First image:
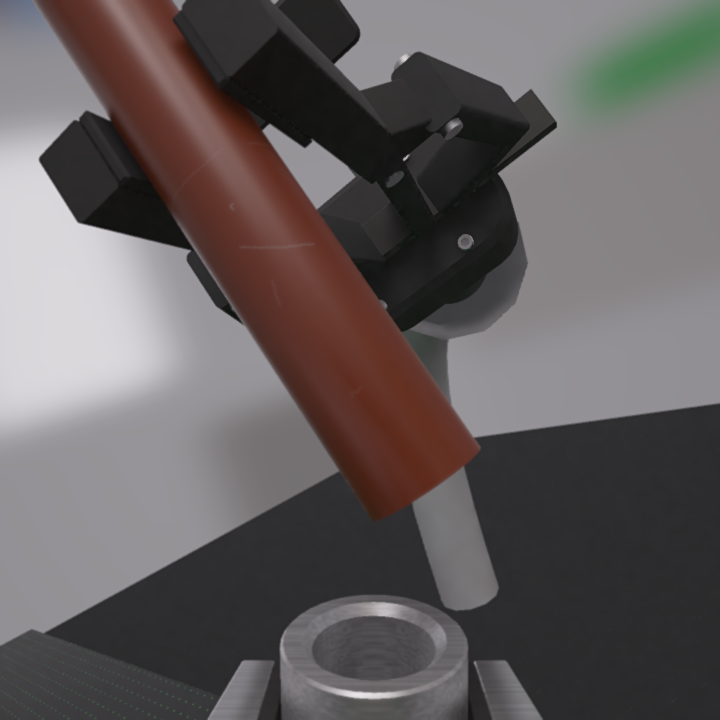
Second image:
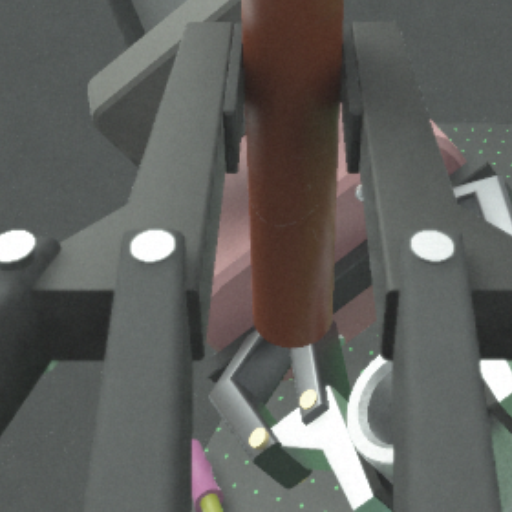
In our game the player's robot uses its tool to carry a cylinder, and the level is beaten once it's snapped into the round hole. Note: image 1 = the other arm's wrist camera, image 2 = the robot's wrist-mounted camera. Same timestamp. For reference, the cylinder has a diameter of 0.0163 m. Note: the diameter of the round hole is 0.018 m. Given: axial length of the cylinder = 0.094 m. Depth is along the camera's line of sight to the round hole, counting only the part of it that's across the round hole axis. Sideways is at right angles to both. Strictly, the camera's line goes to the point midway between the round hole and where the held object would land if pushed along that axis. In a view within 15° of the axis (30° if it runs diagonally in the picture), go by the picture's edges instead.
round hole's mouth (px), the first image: (373, 636)
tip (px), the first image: (425, 483)
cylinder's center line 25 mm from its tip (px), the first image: (316, 319)
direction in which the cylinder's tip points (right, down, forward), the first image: [0.56, 0.82, -0.11]
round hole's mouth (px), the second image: (400, 398)
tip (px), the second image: (292, 315)
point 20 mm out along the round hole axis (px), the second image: (348, 345)
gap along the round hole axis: 25.6 mm
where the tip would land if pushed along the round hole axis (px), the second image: (359, 382)
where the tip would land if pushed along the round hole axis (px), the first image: (426, 680)

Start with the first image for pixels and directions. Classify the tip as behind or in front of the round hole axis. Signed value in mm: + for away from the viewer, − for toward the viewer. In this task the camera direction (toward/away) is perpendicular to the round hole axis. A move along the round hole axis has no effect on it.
-10.2

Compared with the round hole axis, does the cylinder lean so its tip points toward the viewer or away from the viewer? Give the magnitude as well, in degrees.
9° toward

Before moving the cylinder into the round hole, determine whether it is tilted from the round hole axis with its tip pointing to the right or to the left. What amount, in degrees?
34° right

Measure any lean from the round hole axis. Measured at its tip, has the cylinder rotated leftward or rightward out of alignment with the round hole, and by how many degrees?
Rightward, 34°

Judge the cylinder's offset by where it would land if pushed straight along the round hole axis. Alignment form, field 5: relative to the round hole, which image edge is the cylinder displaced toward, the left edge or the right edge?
Right edge

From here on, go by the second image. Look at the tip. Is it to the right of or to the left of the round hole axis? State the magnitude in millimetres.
3.6 mm left

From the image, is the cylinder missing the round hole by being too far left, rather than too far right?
Yes
